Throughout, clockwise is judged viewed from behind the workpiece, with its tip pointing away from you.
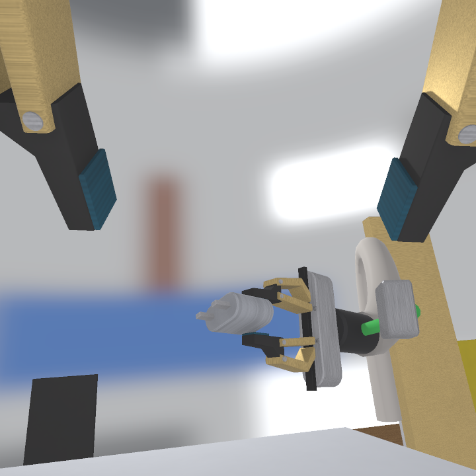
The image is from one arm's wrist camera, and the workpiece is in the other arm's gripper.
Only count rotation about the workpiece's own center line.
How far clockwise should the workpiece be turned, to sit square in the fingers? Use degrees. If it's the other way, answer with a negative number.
-18
